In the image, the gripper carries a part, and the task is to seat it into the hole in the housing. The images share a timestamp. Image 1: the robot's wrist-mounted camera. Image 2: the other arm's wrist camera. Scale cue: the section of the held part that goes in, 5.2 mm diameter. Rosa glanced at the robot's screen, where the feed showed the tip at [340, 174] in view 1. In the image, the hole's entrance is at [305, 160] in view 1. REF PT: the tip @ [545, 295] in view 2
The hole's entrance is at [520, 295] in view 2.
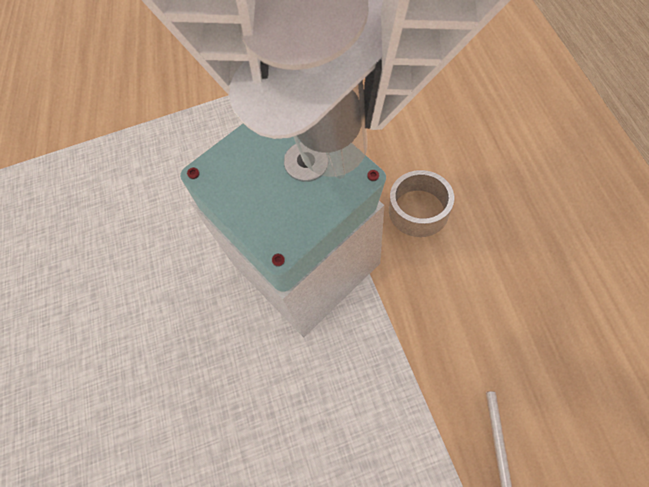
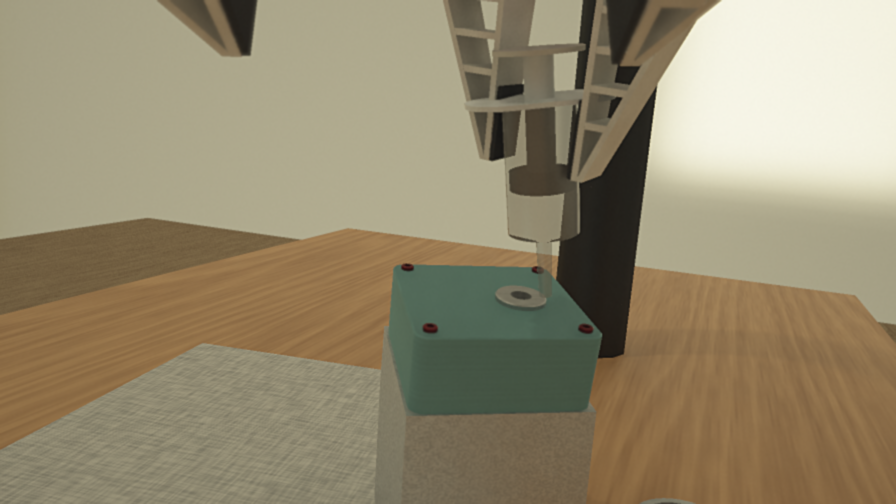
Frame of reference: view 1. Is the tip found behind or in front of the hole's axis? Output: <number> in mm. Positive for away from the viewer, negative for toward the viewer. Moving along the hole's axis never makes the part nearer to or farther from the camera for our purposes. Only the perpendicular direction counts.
-10.6
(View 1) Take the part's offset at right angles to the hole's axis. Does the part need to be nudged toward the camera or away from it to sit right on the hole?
Away from it
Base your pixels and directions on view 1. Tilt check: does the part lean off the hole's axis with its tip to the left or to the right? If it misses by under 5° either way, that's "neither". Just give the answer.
Right
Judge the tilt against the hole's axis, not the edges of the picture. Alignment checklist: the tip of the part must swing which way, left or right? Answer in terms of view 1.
left
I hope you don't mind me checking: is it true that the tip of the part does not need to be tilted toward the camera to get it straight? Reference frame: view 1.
No
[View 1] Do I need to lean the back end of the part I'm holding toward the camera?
No.
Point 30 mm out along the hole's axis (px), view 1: [304, 115]
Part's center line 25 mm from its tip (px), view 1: [332, 142]
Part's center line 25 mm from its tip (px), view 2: [543, 225]
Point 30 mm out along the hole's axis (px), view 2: [532, 217]
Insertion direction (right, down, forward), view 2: [-0.09, 0.93, 0.35]
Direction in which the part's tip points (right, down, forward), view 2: [0.08, 0.94, 0.32]
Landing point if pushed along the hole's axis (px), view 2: [542, 316]
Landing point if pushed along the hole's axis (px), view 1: [339, 183]
